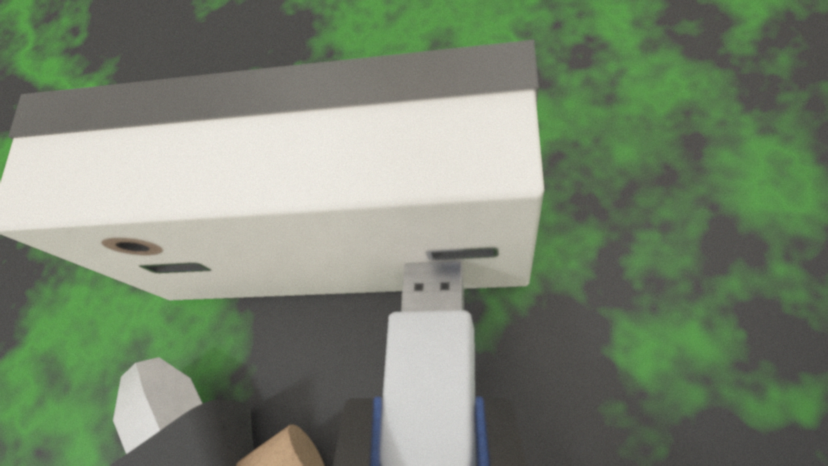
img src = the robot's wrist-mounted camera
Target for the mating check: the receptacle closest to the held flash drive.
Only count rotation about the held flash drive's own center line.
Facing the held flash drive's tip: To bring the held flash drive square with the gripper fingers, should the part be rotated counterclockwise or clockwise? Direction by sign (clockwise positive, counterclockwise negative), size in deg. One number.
-10
